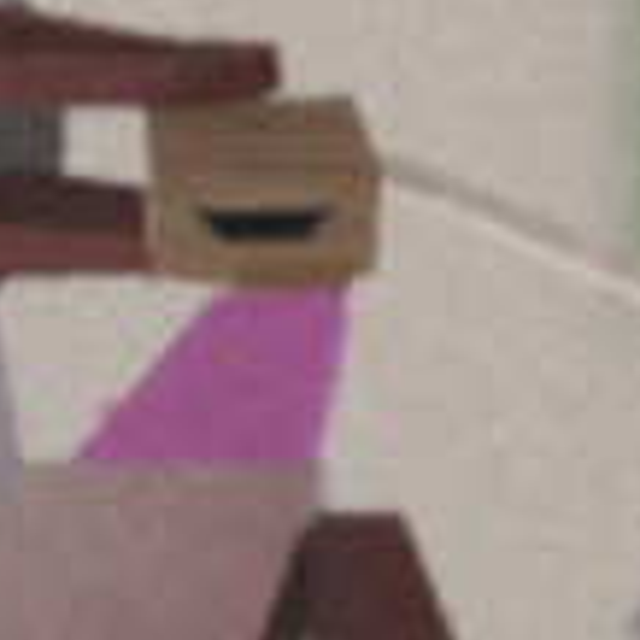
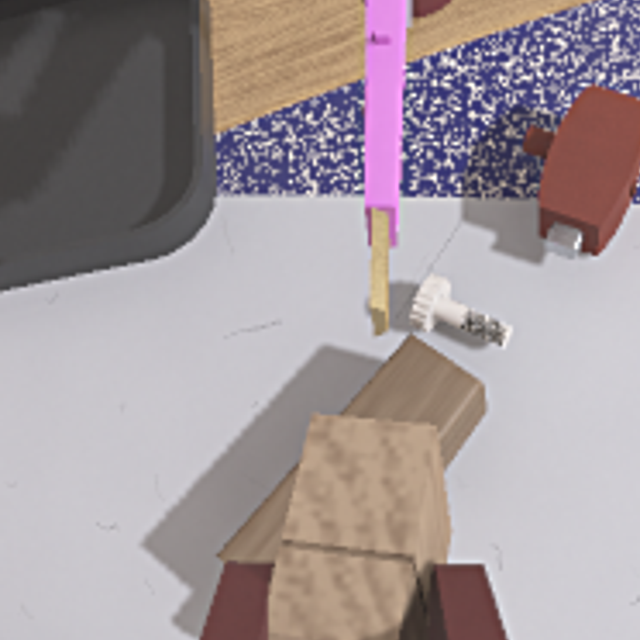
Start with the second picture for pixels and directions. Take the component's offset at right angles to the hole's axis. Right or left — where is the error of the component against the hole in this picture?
Left
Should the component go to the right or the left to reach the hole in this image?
The right
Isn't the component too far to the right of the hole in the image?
No
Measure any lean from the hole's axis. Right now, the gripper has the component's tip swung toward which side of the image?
Right
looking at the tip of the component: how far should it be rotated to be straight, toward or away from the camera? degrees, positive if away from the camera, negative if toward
-14°
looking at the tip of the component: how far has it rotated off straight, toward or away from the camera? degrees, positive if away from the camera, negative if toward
+14°
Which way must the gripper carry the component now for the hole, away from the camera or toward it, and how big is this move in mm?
Toward the camera, 2.9 mm.
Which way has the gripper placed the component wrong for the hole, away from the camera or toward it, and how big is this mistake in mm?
Away from the camera, 2.9 mm.
